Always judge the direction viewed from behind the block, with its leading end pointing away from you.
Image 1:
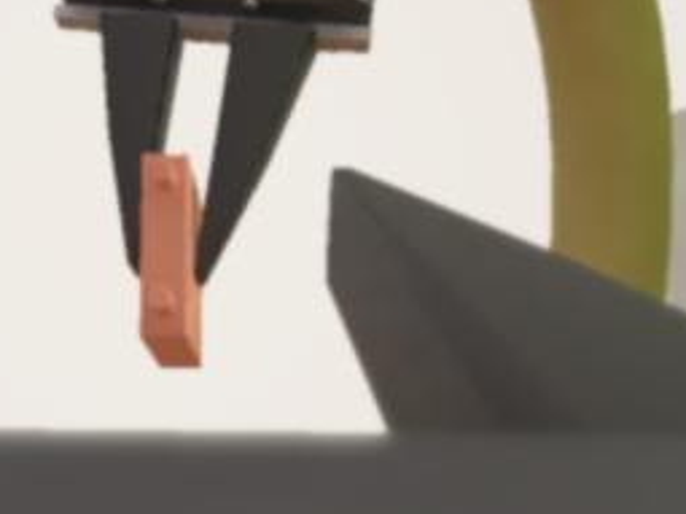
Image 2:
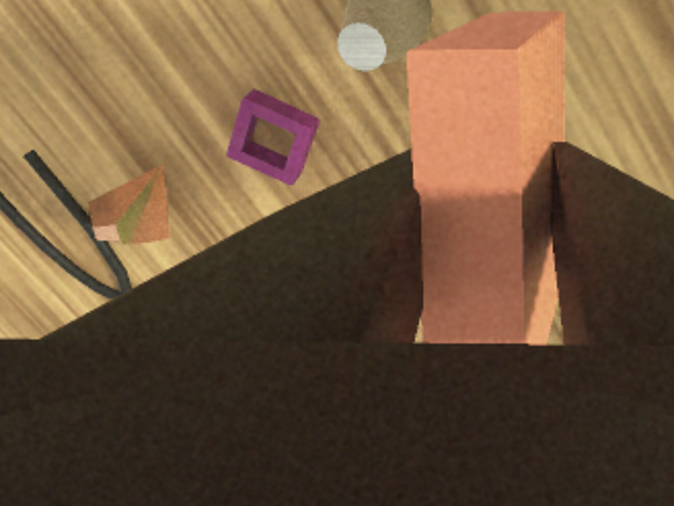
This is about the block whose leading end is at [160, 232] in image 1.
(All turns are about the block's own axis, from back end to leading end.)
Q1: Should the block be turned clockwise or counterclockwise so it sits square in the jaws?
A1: Counterclockwise
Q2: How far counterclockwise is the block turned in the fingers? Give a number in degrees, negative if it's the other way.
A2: -8.8
